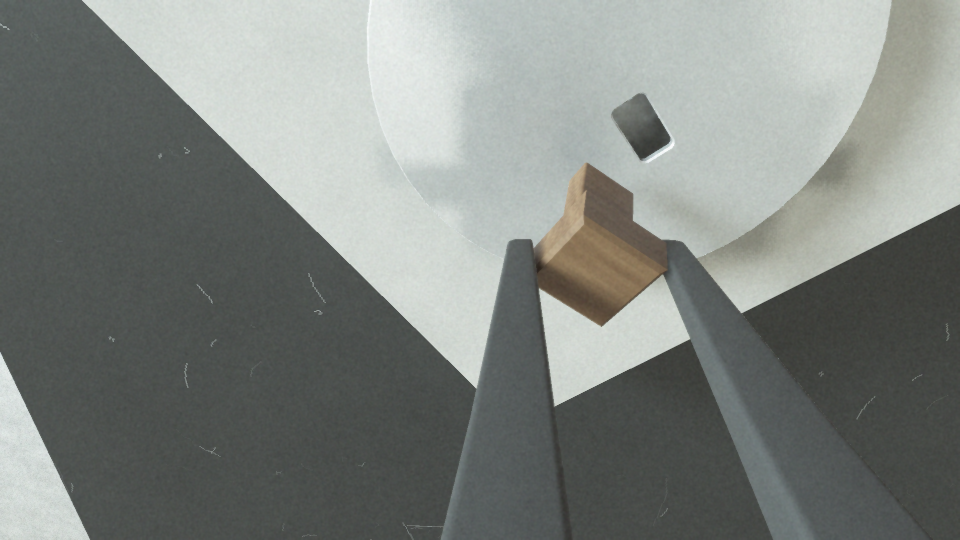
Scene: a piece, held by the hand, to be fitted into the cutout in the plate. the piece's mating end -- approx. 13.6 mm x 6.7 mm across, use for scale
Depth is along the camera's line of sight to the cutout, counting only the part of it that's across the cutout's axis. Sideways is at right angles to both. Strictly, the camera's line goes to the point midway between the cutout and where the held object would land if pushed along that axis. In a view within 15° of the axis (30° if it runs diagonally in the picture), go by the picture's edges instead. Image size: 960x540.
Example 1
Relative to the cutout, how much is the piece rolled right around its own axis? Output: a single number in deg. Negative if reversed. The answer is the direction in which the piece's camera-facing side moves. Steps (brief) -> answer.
Across its tip, its midline runs from (576, 172) to (624, 204)
Matched to the cutout, that would run from (585, 165) to (616, 210)
So it's rolled about 22° left
So: -22
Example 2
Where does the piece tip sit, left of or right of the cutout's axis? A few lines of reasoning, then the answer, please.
Tip at (601, 188), cutout at (643, 129)
Gap along the axis ≈ 10.8 mm
Pushed straight in, it lands at (594, 168)
Its miss has a component of 61.1 px left
Scale that way ≈ 4.38 px/mm
Offset = 61.1 / 4.38 = 13.9 mm
So: left
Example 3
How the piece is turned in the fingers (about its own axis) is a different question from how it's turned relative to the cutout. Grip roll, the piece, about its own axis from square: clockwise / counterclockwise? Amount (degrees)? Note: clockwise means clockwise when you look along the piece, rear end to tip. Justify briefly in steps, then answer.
Across its tip, its midline runs from (576, 172) to (624, 204)
Square in the fingers, that would run from (571, 185) to (631, 191)
So it's rolled about 31° clockwise
So: 31° clockwise
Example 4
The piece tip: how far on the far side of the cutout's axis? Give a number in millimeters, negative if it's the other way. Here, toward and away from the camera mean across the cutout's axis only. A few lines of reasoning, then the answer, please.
Tip at (601, 188), cutout at (643, 129)
Gap along the axis ≈ 10.8 mm
Pushed straight in, it lands at (594, 168)
Its miss has a component of 13.7 px farther from the camera
Scale that way ≈ 3.82 px/mm
Offset = 13.7 / 3.82 = 3.6 mm
So: 3.6
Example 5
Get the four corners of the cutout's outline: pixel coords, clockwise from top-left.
(610, 113), (643, 91), (675, 144), (642, 164)
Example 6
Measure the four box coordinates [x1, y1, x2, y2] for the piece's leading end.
[568, 161, 634, 213]
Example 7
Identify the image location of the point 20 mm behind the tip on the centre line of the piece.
(596, 239)
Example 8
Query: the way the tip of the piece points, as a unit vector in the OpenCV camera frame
[0.20, -0.61, 0.76]
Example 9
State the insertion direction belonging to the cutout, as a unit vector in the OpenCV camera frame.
[0.00, -0.55, 0.83]
